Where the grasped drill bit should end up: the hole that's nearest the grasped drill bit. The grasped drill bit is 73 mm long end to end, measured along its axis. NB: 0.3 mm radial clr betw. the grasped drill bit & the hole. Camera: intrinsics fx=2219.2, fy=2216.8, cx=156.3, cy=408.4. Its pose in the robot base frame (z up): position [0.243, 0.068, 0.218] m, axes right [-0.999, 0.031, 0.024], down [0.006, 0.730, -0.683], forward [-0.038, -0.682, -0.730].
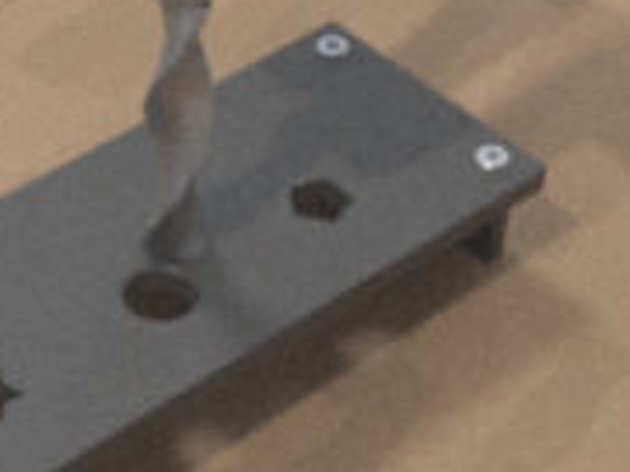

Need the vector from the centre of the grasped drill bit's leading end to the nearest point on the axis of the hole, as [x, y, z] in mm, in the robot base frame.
[2.1, 7.9, 0.0]
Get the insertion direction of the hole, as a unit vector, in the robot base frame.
[0.00, 0.00, -1.00]
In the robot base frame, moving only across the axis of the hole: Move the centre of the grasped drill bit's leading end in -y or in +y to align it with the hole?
+y
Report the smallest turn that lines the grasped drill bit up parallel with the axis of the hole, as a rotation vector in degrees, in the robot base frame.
[-3, 0, 0]
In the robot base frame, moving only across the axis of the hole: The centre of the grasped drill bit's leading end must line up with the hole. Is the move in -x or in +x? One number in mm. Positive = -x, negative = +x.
-2.1
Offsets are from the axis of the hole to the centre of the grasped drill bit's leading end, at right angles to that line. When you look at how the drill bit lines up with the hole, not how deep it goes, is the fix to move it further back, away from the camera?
No
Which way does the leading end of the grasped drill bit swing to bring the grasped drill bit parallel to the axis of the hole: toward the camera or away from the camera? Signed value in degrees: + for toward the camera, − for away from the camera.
-3
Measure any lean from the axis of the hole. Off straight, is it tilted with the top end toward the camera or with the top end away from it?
Top away
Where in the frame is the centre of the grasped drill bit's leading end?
[174, 248]
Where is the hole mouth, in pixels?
[160, 293]
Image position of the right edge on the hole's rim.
[197, 294]
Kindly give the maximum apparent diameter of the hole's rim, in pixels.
74 px
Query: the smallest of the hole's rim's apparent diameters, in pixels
51 px
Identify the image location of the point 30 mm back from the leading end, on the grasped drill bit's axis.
[179, 61]
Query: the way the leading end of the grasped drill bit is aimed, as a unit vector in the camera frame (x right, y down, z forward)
[-0.01, 0.72, 0.70]
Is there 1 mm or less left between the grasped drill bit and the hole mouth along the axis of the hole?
Yes
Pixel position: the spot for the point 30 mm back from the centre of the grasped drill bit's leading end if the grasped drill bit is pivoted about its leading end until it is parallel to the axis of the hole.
[181, 68]
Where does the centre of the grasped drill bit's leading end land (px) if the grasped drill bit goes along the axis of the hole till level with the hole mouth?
[174, 251]
